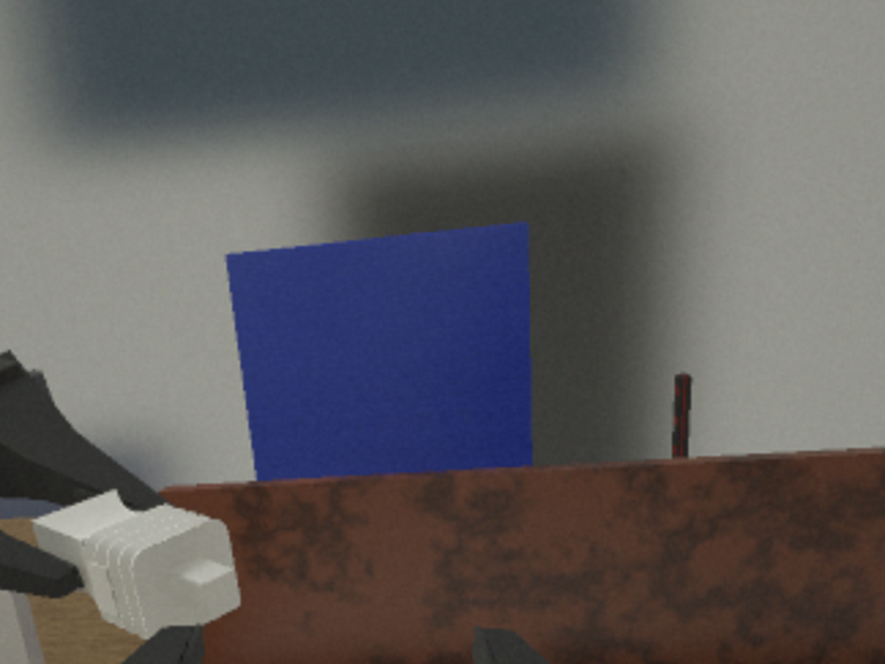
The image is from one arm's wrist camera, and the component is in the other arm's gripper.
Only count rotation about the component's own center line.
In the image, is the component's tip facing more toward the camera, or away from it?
Toward
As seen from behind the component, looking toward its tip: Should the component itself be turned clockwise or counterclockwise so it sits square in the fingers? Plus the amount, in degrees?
7.7° clockwise
